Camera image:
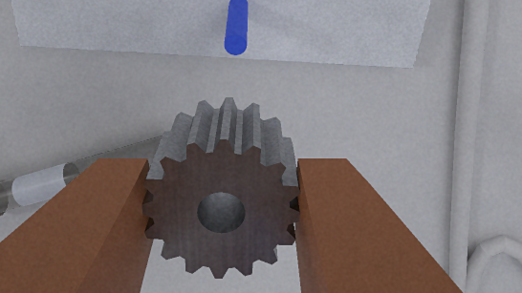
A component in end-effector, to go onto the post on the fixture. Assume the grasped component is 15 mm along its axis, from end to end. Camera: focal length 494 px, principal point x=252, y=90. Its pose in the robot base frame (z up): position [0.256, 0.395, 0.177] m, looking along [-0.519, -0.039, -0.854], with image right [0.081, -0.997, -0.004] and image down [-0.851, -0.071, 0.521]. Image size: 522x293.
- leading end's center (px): x=226, y=160
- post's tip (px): x=235, y=45
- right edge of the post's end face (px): x=246, y=45
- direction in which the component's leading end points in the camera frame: [0.00, -0.35, 0.94]
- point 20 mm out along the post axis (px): x=232, y=87
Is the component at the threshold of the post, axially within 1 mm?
no
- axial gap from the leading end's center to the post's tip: 44.2 mm
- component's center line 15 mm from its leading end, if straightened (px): x=221, y=228
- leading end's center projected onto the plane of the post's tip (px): x=235, y=44
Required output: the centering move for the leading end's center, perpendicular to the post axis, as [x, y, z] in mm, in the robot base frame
[-0.2, 0.0, 0.0]
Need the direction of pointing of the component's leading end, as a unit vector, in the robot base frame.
[-0.18, -0.01, -0.98]
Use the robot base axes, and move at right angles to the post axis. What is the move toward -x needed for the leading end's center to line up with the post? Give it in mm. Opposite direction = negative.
0.2
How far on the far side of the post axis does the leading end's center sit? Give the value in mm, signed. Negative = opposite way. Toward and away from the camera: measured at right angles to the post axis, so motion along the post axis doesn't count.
-0.2
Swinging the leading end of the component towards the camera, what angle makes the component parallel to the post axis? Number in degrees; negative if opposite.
11
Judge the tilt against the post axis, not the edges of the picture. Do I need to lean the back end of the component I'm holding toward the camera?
No.
